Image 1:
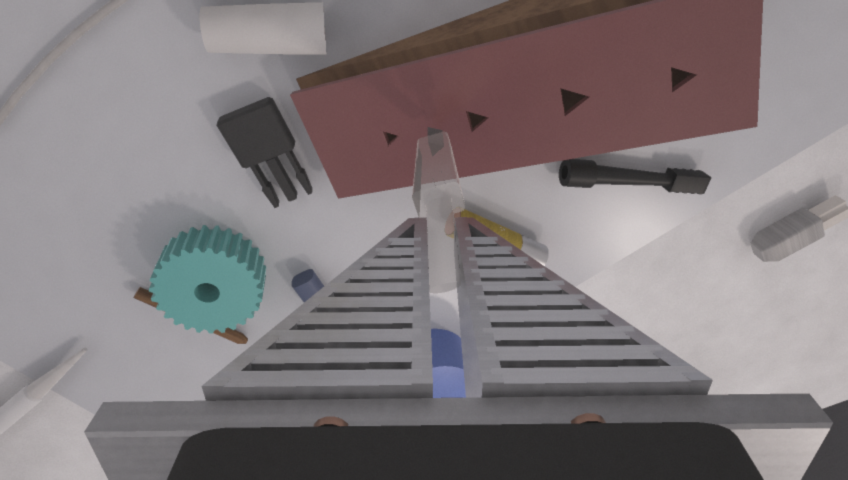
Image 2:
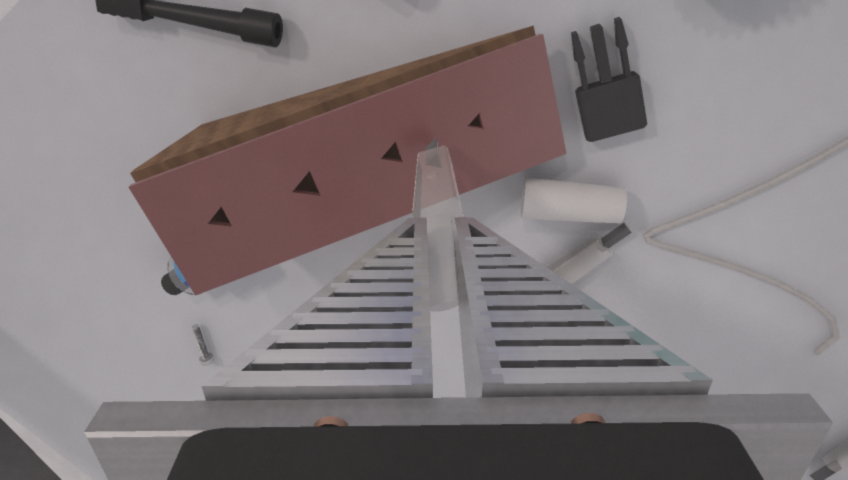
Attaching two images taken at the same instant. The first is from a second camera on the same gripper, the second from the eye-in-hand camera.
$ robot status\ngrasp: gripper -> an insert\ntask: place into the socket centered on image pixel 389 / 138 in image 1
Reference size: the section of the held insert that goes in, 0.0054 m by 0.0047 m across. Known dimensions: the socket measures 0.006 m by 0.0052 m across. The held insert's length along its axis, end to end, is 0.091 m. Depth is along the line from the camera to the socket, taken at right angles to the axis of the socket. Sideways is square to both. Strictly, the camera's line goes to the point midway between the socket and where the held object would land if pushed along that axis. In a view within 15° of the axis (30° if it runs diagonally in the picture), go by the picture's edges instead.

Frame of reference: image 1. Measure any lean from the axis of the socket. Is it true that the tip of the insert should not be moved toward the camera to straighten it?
No
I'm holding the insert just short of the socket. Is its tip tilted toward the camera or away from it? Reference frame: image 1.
Away from the camera.
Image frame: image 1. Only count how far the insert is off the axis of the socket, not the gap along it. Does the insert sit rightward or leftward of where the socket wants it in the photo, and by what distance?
Rightward, 13.6 mm
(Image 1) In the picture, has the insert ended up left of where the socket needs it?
No
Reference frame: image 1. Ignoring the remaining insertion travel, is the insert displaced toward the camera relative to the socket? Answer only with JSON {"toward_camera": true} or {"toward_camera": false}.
{"toward_camera": true}
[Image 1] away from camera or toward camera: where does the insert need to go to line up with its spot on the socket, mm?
away from camera, 12.4 mm
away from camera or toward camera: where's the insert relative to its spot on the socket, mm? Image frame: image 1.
toward camera, 12.4 mm
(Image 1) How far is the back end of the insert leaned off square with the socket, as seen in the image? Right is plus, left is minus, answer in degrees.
7.8°
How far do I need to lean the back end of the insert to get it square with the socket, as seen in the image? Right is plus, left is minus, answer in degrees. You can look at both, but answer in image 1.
-7.8°
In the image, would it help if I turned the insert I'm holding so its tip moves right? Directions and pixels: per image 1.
Yes
